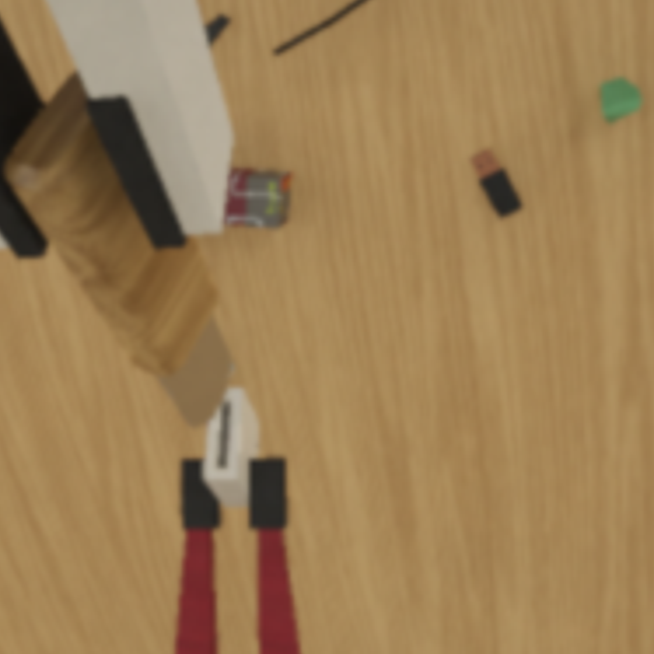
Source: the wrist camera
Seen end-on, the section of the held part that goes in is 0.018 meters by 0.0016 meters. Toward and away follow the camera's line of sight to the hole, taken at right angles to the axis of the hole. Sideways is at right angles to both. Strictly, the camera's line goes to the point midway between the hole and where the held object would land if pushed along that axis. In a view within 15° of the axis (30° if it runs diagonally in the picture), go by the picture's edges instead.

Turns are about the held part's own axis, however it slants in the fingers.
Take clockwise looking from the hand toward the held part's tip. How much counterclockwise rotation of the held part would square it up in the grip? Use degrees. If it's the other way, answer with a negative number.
24
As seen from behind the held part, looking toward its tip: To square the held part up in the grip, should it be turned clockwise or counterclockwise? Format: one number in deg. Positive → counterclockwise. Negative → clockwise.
24
